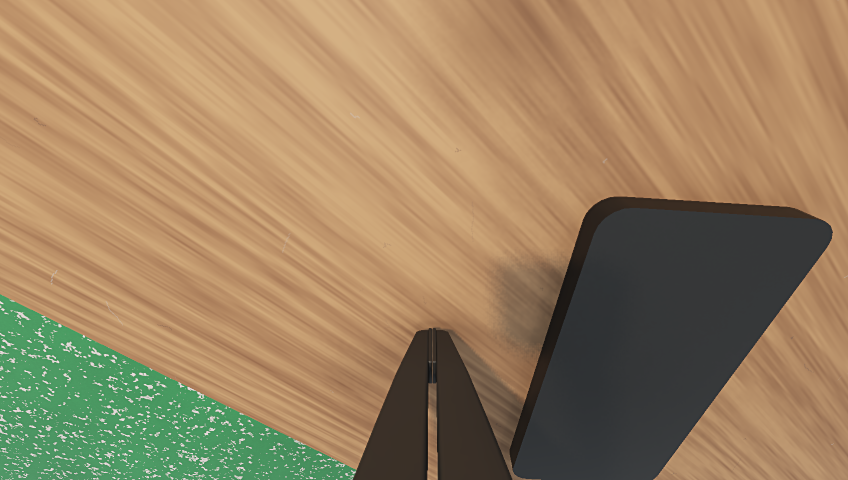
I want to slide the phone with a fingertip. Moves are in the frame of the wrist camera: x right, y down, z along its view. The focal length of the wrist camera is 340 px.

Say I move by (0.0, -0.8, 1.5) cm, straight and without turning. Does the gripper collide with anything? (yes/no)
yes
